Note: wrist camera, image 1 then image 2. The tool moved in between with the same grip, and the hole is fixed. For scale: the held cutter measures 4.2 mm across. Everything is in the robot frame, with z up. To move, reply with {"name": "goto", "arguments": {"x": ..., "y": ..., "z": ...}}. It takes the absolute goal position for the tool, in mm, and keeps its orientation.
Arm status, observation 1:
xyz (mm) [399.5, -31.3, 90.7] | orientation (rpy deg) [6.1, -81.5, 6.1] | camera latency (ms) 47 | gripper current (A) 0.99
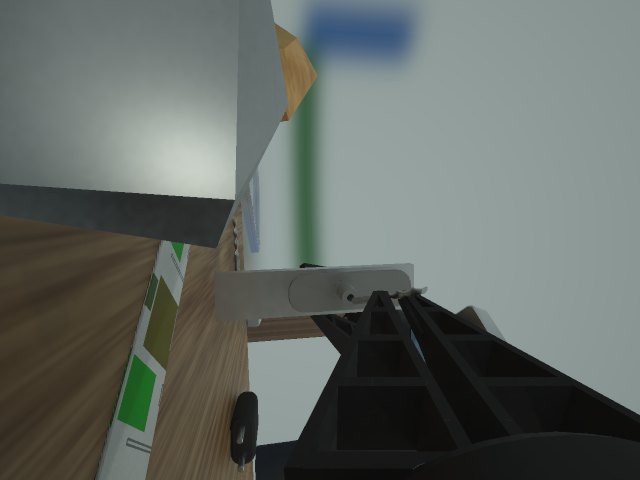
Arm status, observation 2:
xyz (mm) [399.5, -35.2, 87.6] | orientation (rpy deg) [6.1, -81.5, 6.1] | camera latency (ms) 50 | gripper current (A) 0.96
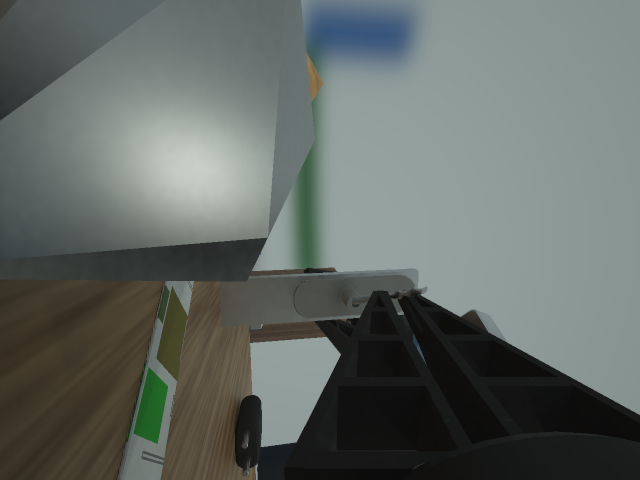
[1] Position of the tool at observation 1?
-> [399.5, -31.3, 90.7]
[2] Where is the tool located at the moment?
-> [399.5, -35.2, 87.6]
